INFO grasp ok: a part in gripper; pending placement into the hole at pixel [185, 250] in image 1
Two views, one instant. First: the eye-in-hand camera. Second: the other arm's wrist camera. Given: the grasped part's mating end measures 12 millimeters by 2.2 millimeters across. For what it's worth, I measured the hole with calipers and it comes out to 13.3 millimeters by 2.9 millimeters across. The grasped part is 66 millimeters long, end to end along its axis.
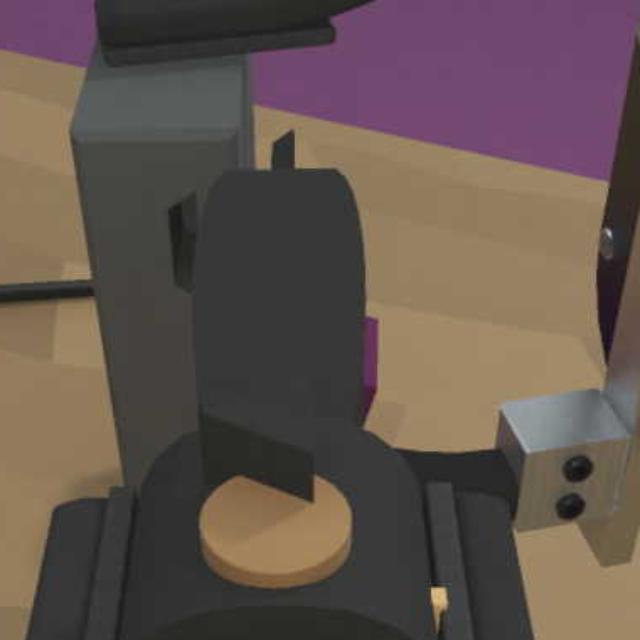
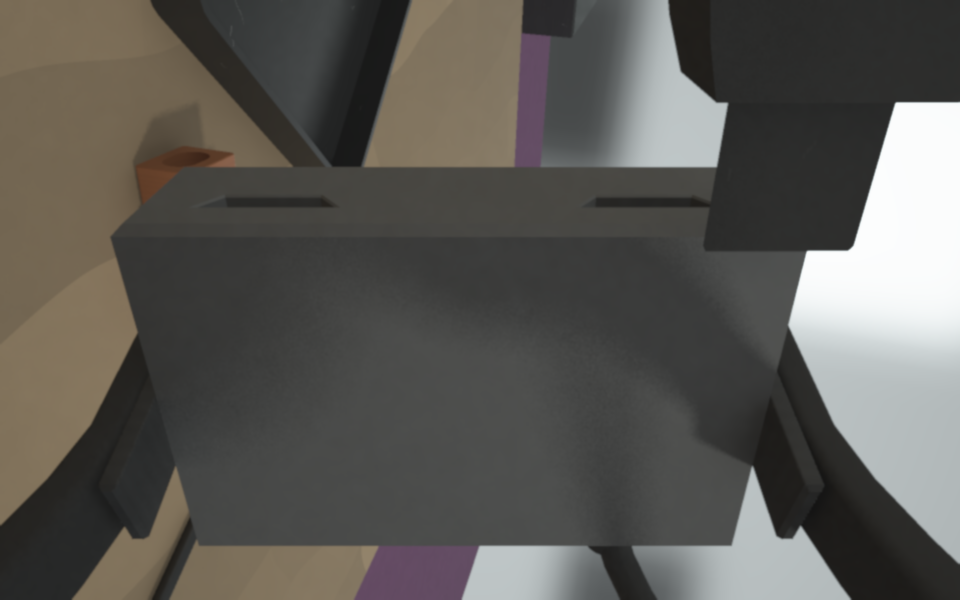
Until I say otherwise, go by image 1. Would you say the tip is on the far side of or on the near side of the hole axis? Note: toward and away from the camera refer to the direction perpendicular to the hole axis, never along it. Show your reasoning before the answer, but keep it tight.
Image 1: tip at [284, 181], hole at [185, 250]
Image 2: tip at [772, 245], hole at [647, 200]
Let g be the gap along the axis, d the offset away from image 1's camera, and s the offset to the right in image 1
s ≈ 9.6 mm
In image 1 it looks -8.1 mm out along the axis: 0.52 g + 0.85 d - 0.06 s = -8.1
In image 2 it looks -2.7 mm out along the axis: 0.93 g - 0.05 d - 0.36 s = -2.7
Solving: g = 0.3 mm, d = -9.1 mm
So: Near side
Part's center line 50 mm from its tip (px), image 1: [281, 532]
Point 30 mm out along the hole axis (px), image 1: [163, 434]
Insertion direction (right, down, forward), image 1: [-0.01, -0.69, 0.73]
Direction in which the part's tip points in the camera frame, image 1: [-0.01, -0.69, 0.73]
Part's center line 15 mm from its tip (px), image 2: [816, 52]
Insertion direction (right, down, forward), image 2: [0.00, 0.87, 0.50]
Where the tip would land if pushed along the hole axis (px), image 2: [771, 249]
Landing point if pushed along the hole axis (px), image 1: [284, 180]
